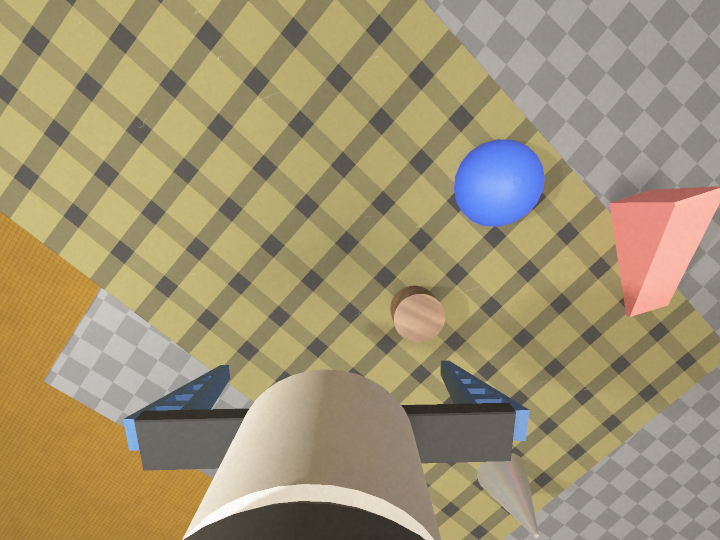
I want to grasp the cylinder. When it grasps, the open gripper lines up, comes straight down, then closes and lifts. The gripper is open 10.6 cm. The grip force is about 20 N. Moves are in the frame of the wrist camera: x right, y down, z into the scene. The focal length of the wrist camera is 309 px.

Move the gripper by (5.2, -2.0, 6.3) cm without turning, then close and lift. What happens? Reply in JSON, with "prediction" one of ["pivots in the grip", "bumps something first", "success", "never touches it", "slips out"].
{"prediction": "success"}
